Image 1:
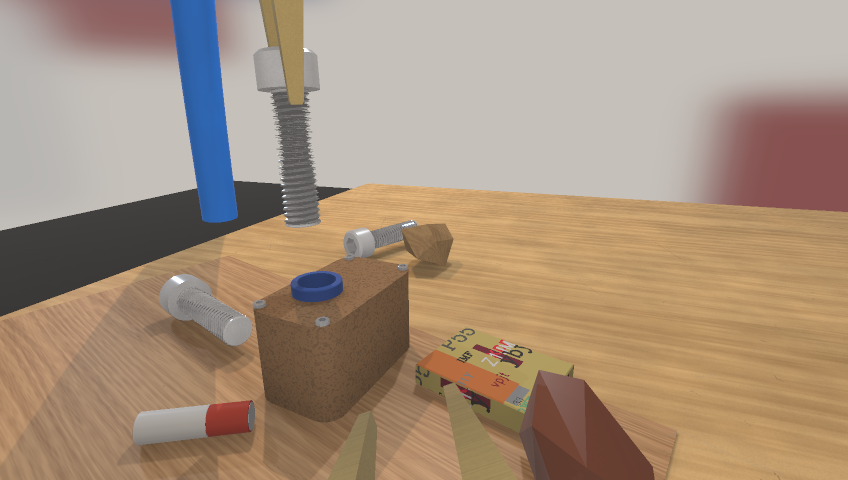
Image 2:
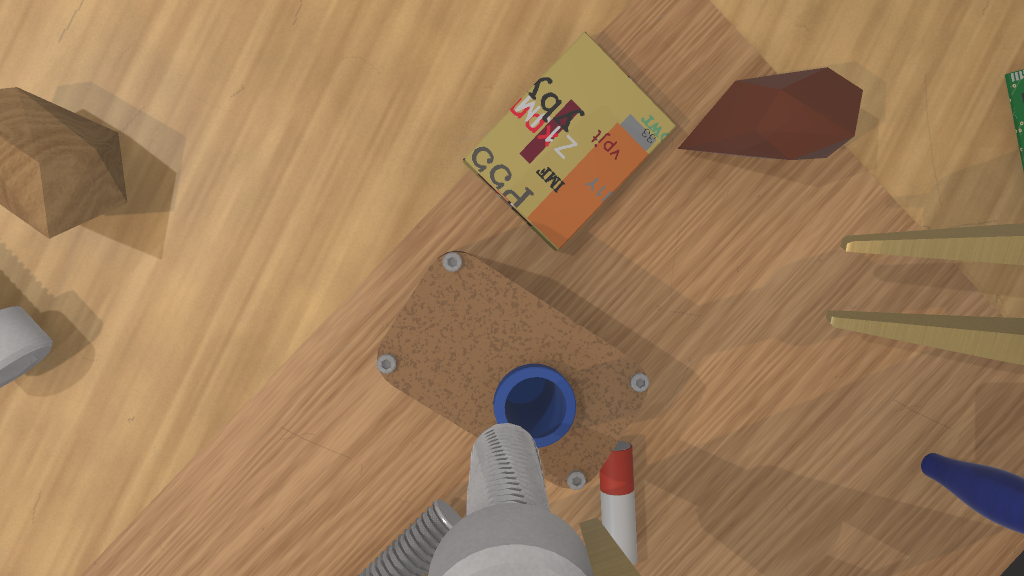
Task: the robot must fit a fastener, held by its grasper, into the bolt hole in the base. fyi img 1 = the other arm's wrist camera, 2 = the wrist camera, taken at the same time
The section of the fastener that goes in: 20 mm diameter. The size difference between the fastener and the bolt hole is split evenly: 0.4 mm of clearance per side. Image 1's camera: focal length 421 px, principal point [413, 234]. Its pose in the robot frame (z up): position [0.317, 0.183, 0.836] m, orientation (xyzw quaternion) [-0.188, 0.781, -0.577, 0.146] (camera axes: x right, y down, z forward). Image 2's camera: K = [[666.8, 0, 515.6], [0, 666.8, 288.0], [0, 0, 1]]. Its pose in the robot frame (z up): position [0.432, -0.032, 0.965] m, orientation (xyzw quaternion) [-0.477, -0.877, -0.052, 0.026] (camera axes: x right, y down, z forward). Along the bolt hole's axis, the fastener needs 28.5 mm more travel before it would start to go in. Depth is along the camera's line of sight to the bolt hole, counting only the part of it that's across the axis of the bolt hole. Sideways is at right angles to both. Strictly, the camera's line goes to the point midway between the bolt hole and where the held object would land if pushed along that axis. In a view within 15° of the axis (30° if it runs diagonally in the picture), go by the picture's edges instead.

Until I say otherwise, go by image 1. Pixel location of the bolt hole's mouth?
[316, 280]

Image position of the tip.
[303, 224]

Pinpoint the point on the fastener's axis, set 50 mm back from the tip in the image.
[293, 130]

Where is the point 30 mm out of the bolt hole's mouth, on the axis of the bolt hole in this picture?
[312, 227]

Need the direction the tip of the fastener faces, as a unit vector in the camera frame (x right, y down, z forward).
[0.04, 0.97, 0.23]

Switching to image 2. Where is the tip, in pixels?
[505, 455]

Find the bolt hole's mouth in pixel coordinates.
[535, 407]

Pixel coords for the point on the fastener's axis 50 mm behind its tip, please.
[508, 533]

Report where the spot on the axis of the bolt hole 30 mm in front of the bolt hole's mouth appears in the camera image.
[548, 433]

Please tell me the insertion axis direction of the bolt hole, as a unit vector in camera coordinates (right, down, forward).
[-0.09, -0.07, 0.99]

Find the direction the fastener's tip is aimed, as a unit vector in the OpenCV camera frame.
[-0.03, -0.09, 1.00]

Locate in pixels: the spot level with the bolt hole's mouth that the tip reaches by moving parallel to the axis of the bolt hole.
[498, 428]

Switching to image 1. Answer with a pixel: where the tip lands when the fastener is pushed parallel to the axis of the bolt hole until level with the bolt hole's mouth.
[307, 272]

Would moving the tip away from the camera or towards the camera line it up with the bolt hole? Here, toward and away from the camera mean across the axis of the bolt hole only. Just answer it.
towards

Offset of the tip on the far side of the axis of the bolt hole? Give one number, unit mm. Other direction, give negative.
13.5

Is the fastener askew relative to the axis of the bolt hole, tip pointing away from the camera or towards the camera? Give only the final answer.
towards

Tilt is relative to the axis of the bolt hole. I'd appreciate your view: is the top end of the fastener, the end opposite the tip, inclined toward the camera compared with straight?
No

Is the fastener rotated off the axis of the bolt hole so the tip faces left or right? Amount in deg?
right, 1 degree
